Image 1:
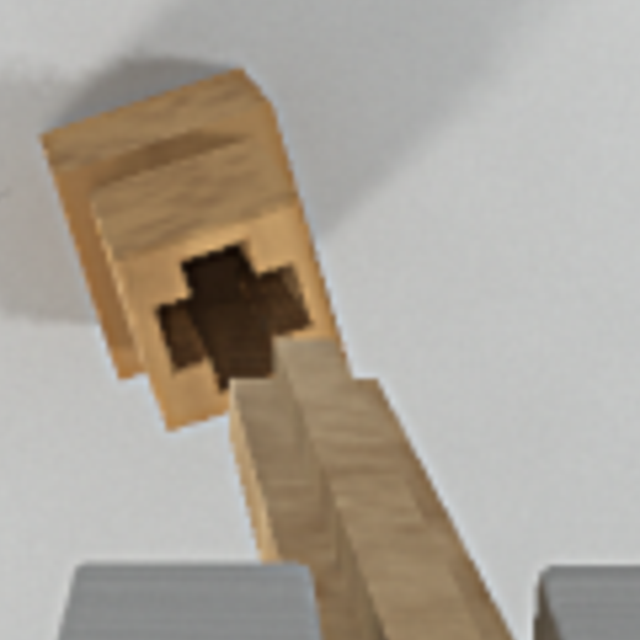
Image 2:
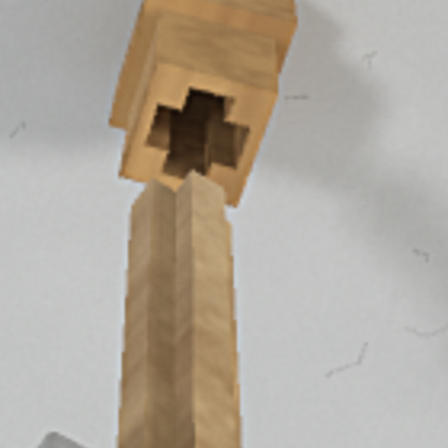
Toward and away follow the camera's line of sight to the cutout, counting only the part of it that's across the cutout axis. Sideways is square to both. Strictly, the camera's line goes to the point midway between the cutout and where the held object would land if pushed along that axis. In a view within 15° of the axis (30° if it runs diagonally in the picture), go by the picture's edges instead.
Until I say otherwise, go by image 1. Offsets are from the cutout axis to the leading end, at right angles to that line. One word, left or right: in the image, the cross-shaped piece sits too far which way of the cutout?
right
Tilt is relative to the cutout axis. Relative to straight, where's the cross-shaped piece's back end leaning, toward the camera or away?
It's leaning toward the camera.
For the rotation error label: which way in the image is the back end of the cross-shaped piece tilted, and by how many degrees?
Left, 2.1°
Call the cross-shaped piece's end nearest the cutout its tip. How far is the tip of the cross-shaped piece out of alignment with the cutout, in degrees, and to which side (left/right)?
2.1 degrees, right
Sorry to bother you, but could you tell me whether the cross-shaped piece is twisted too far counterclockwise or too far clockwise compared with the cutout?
Clockwise
